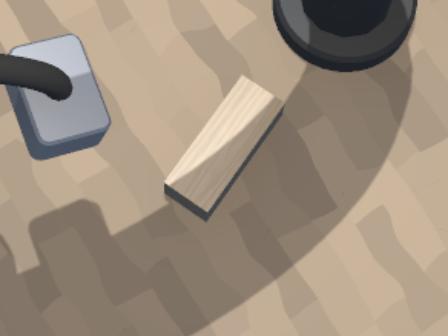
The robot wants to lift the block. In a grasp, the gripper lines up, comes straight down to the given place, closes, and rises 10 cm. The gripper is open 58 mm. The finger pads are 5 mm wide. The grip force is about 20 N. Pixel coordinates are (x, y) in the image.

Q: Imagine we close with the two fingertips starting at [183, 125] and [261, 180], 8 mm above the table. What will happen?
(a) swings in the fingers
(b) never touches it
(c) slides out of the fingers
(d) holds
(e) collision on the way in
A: d
